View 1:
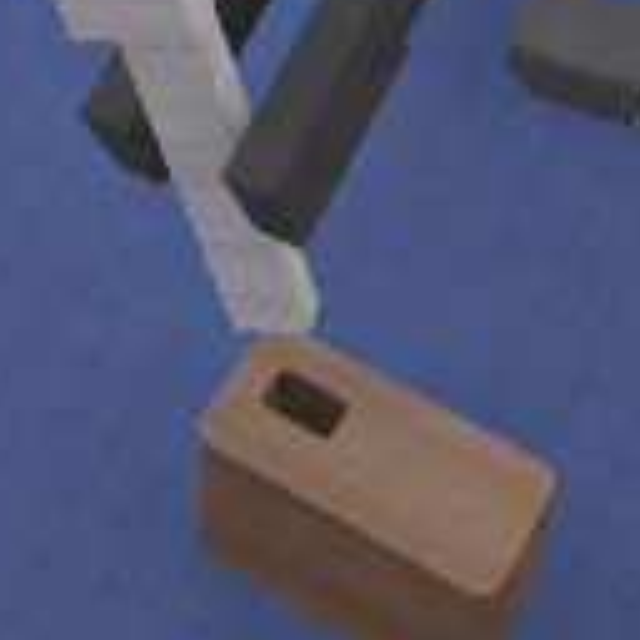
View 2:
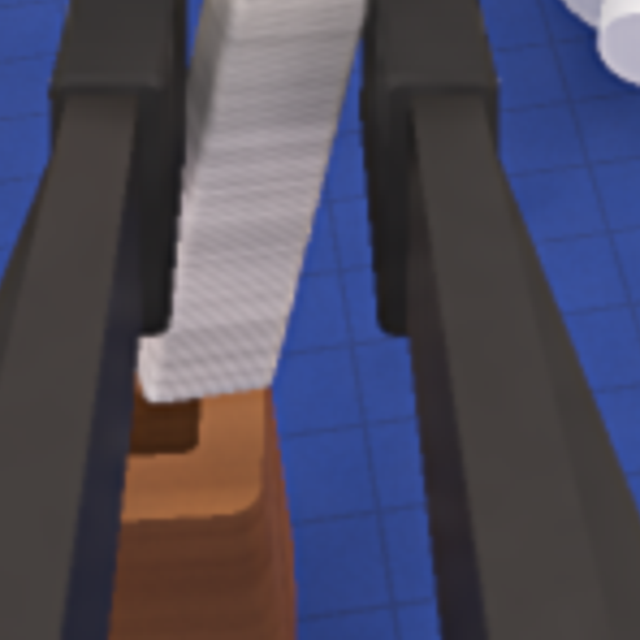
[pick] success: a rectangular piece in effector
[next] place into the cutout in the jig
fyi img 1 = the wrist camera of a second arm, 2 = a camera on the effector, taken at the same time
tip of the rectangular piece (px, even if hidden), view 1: (277, 315)
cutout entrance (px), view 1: (305, 403)
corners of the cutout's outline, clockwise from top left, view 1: (282, 366), (352, 404), (328, 441), (257, 402)
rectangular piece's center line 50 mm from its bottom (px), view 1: (171, 40)
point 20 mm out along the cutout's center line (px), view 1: (310, 317)
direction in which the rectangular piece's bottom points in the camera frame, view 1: [0.22, 0.74, 0.63]
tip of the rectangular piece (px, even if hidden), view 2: (200, 370)
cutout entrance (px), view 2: (135, 423)
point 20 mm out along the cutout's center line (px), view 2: (102, 256)
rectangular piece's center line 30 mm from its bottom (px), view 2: (268, 76)
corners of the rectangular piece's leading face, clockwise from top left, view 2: (136, 354), (245, 339), (263, 386), (152, 402)
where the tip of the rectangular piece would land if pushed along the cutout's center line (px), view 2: (214, 455)
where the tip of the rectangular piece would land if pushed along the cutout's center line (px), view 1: (275, 359)

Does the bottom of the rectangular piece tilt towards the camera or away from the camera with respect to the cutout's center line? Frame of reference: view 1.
towards

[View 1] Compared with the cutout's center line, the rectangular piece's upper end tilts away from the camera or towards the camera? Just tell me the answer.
away

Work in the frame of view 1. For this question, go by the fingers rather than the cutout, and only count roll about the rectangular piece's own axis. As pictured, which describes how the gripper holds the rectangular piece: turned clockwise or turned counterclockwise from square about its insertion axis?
It's held turned counterclockwise from square.

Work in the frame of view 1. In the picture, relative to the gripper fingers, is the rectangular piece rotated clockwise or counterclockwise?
It's rotated counterclockwise.

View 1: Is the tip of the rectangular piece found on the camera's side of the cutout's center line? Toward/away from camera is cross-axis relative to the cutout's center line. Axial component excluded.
no

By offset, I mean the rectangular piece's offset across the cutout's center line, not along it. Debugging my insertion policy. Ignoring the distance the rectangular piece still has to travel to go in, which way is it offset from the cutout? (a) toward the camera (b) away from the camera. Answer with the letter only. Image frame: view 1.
b

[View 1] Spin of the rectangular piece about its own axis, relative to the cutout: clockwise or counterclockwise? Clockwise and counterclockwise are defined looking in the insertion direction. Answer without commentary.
counterclockwise
